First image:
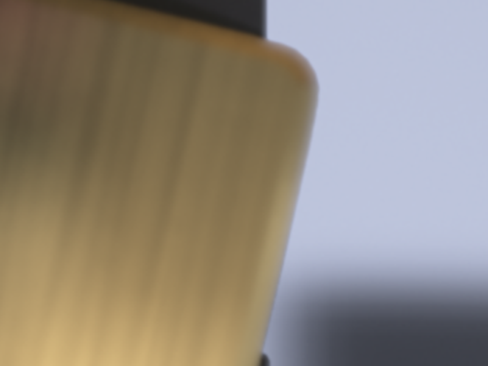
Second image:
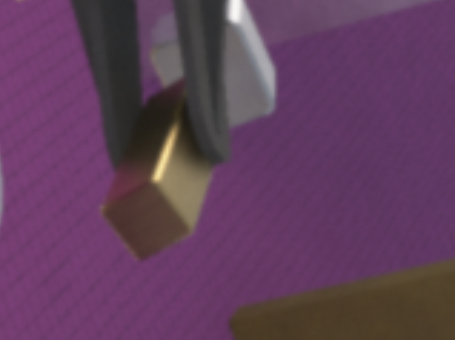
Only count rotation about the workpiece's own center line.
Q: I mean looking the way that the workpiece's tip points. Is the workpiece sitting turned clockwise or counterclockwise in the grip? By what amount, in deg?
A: Clockwise, 13 degrees
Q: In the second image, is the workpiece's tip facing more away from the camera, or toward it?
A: Toward
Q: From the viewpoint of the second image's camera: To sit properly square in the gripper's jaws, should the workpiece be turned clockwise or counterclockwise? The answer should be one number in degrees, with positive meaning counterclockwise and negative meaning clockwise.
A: -13
